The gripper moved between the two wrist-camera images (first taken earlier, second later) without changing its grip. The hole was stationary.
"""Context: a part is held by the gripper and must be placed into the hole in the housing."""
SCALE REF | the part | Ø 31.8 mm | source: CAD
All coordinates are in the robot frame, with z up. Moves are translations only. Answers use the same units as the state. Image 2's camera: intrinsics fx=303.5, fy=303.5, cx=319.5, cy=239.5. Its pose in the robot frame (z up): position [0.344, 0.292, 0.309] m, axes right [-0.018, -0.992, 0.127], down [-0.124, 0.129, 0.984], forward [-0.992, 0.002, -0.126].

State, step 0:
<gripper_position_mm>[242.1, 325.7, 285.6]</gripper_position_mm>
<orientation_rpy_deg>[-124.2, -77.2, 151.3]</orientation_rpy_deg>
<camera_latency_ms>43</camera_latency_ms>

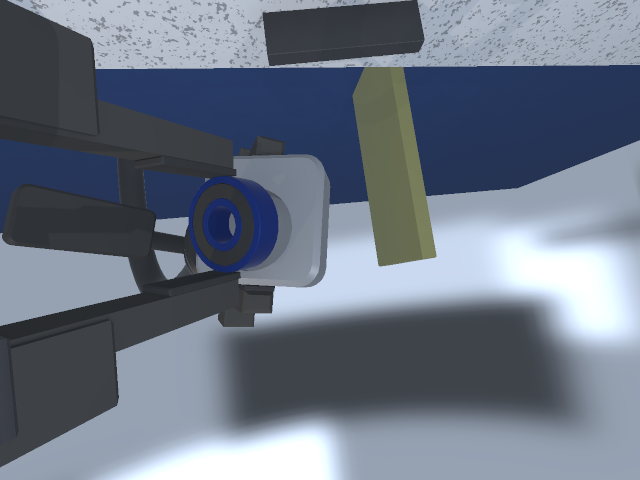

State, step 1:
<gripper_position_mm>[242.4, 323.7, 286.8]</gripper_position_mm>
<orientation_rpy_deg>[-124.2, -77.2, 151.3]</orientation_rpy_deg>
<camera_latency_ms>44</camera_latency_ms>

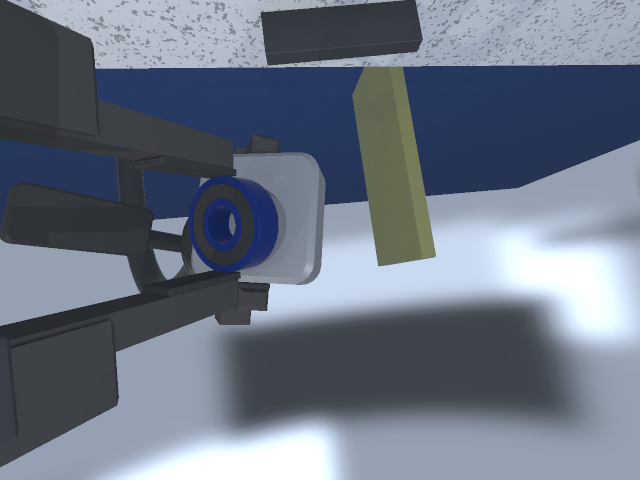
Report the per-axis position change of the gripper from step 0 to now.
[0.3, -2.0, 1.2]
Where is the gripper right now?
[242.4, 323.7, 286.8]
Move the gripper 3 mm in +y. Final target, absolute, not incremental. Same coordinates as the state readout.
[242.4, 326.7, 286.8]
